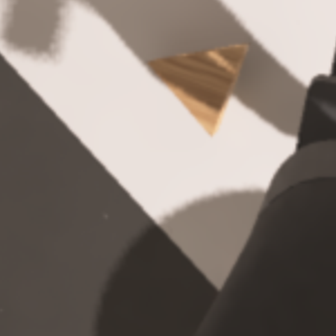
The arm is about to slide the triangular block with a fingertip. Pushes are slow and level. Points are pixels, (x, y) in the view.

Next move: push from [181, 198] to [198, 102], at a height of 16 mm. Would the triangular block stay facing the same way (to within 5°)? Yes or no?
No
